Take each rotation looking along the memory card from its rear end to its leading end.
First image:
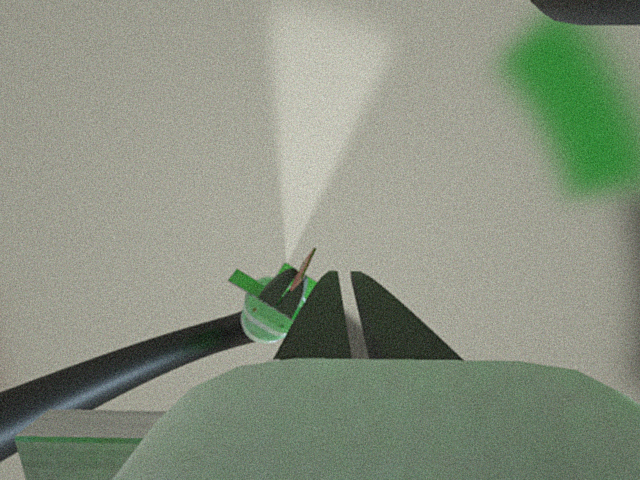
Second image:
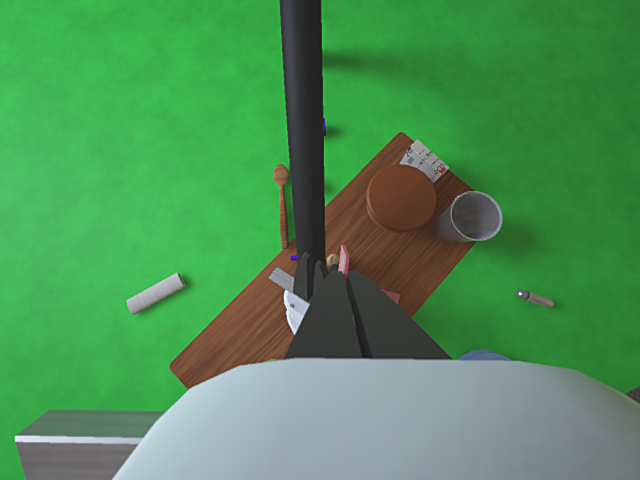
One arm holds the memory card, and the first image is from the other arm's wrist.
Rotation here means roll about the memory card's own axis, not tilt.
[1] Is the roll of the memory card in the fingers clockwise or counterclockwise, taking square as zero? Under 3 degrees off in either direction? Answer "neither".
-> clockwise
